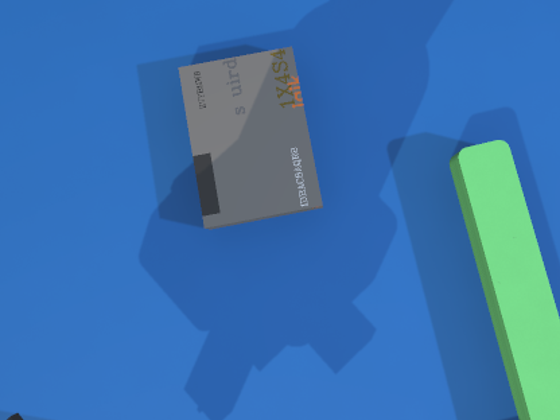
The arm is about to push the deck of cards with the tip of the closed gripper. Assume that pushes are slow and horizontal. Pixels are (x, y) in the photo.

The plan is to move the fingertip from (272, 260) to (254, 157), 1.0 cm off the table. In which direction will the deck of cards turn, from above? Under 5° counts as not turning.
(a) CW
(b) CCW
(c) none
c
